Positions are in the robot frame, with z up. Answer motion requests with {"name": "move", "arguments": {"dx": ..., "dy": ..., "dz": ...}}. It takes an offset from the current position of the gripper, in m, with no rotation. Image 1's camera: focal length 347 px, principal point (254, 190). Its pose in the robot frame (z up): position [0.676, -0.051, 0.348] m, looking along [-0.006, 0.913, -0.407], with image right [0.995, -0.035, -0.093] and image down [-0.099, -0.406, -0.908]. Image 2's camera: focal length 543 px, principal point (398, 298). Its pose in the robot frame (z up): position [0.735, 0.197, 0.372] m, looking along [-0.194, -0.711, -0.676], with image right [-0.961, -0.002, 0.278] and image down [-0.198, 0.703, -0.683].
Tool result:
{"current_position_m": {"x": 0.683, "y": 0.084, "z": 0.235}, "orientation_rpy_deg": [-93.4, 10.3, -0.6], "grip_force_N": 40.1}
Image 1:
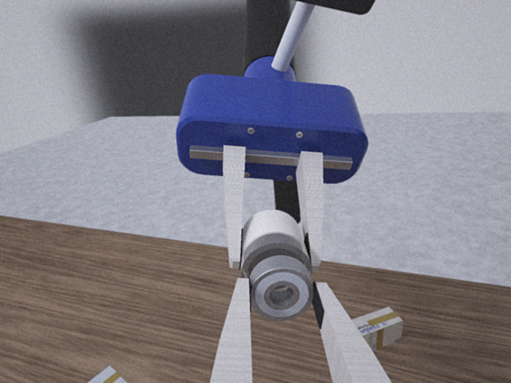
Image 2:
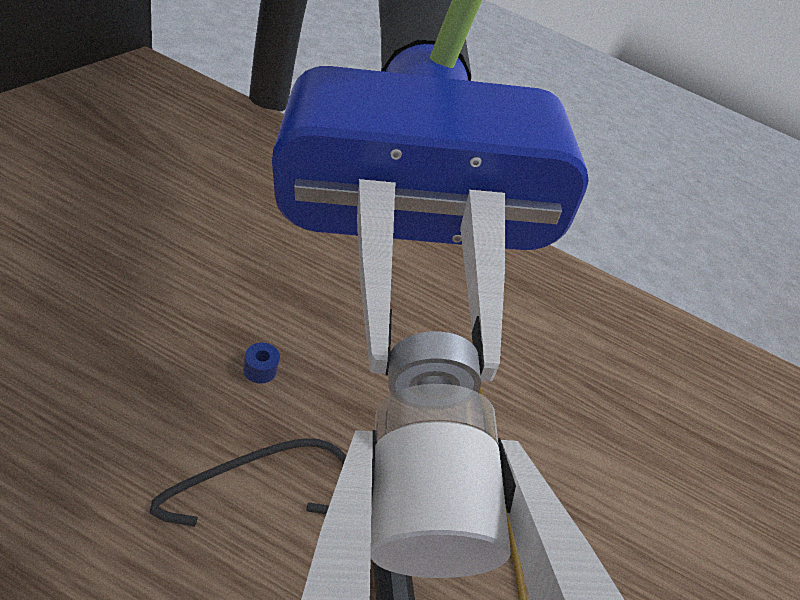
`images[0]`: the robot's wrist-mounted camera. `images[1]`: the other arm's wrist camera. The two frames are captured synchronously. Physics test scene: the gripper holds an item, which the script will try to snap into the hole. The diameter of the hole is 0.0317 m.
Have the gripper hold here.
{"name": "move", "arguments": {"dx": 0.000, "dy": 0.000, "dz": 0.000}}

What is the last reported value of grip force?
40.1 N

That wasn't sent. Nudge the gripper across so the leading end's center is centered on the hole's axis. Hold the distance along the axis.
{"name": "move", "arguments": {"dx": -0.001, "dy": 0.000, "dz": -0.002}}
